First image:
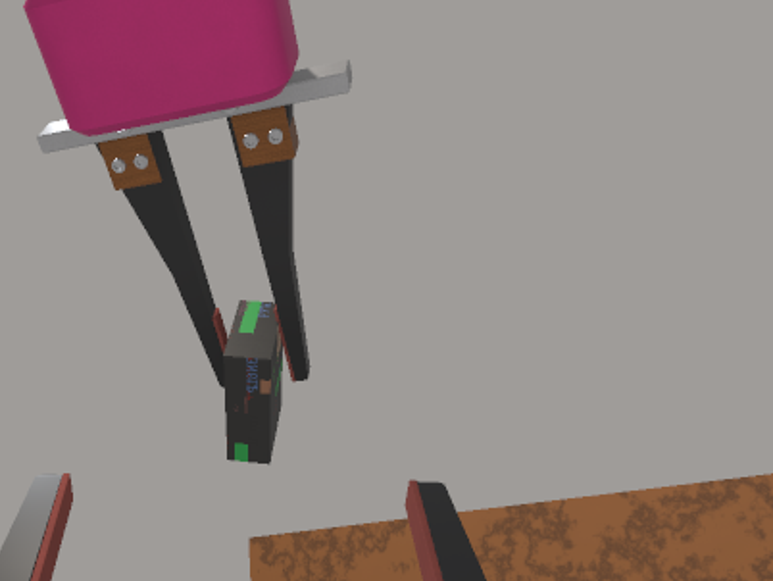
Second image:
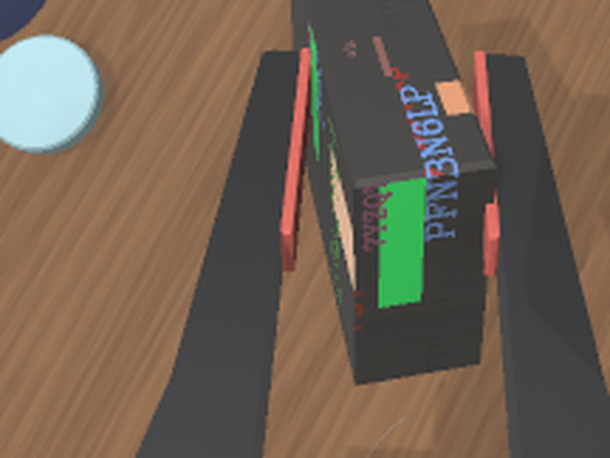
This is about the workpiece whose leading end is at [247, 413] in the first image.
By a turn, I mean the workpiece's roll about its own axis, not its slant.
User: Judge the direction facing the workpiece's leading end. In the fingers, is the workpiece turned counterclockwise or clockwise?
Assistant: clockwise
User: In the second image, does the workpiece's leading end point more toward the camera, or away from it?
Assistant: away
